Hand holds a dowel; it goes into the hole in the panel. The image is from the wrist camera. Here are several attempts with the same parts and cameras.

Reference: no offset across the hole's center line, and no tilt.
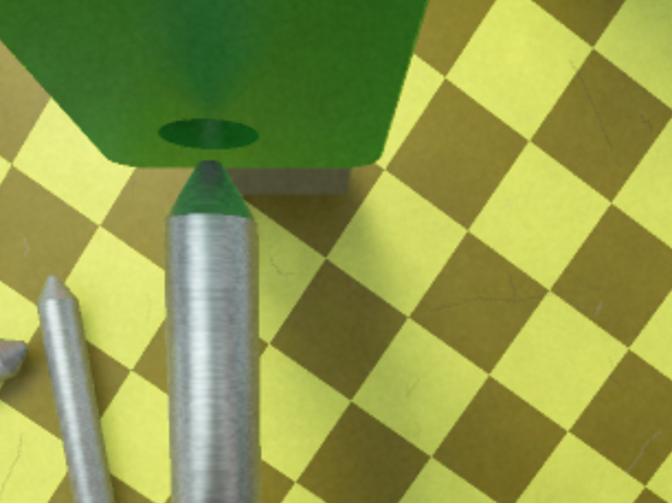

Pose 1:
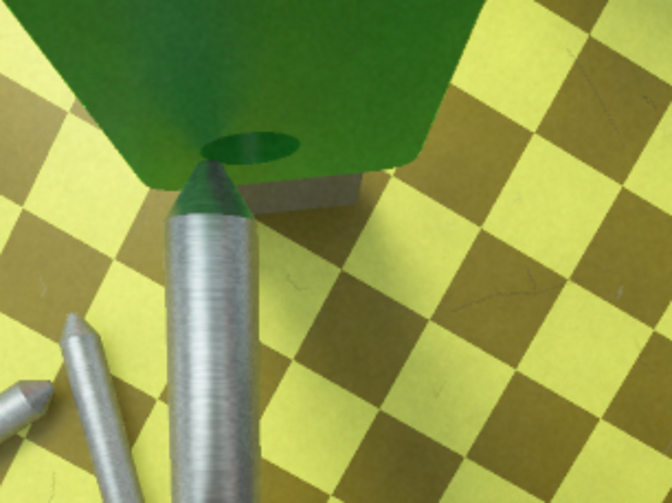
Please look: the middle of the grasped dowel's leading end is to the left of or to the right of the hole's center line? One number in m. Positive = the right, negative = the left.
-0.005

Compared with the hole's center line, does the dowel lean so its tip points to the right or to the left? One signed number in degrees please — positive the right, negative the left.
5.3

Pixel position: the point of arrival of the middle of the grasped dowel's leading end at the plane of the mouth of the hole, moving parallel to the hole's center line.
(208, 155)

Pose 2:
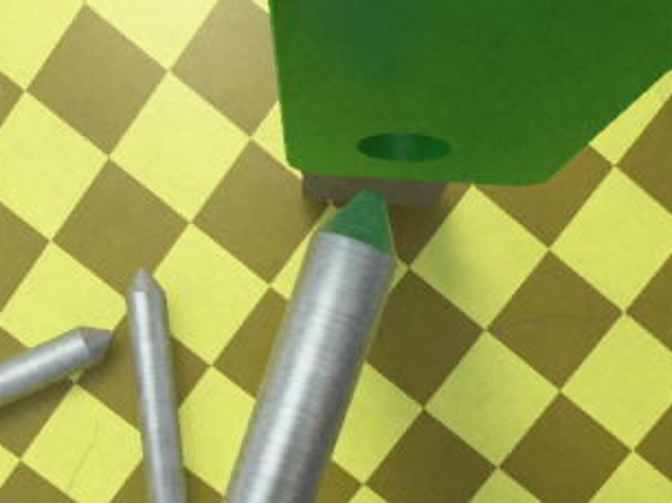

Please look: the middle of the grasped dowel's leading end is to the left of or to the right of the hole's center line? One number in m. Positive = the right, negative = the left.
-0.004

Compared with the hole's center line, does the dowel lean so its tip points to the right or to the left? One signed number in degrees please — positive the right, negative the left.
15.6

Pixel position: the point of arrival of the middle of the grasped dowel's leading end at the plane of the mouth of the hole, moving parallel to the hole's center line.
(377, 138)

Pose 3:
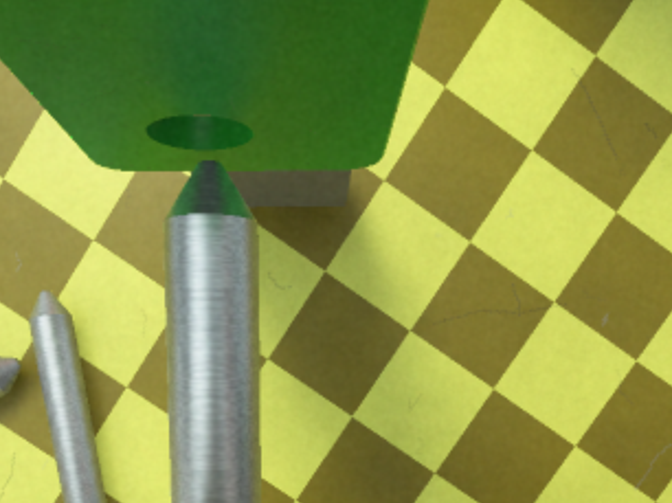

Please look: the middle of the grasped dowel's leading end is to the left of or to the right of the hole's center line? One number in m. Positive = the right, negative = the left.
0.001

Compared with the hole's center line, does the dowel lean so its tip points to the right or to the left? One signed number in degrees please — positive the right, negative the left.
0.3

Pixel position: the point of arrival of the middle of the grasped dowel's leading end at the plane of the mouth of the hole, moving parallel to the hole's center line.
(209, 150)

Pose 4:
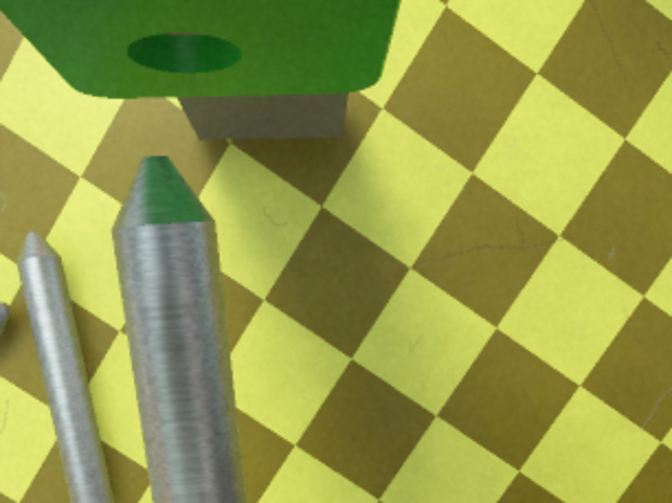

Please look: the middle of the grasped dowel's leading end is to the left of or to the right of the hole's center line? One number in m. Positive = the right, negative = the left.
-0.004

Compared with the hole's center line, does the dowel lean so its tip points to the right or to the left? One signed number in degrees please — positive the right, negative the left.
-4.4

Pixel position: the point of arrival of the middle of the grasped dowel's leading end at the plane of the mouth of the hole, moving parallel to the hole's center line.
(148, 56)

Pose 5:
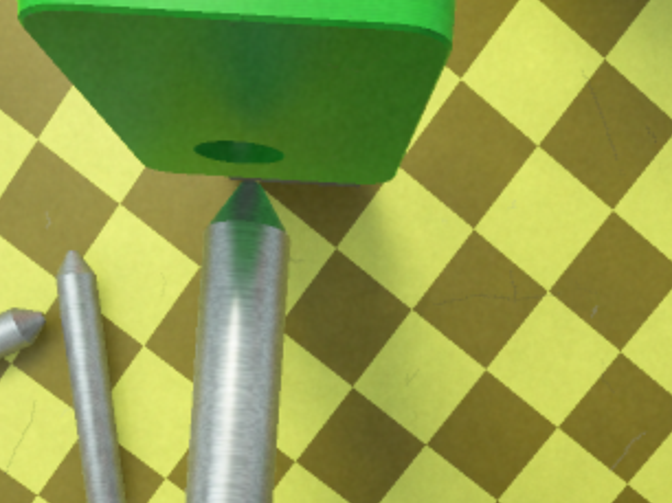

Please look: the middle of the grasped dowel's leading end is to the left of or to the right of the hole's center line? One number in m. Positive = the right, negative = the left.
0.002

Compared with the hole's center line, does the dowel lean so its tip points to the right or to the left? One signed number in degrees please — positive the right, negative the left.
1.8

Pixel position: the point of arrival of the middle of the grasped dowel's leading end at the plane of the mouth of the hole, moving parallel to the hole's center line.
(252, 153)

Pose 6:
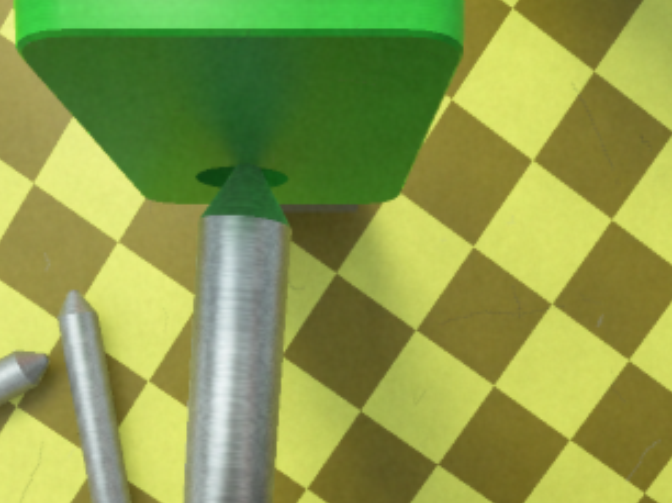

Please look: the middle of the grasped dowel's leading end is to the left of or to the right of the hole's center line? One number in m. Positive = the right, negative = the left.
0.001

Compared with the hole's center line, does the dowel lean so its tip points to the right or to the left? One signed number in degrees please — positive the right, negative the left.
4.4

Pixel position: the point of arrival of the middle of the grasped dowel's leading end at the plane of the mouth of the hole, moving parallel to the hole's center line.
(248, 165)

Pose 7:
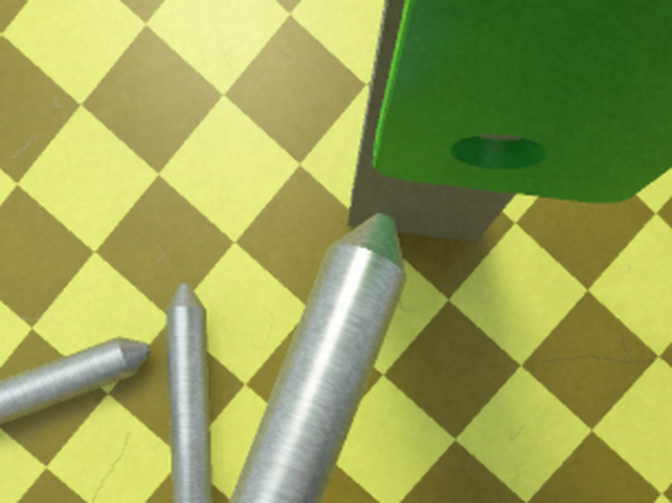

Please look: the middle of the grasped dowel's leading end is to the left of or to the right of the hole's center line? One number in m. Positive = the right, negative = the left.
-0.014

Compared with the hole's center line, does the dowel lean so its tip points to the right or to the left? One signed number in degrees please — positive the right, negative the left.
13.4

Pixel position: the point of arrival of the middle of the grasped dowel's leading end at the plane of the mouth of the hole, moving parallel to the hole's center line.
(392, 158)
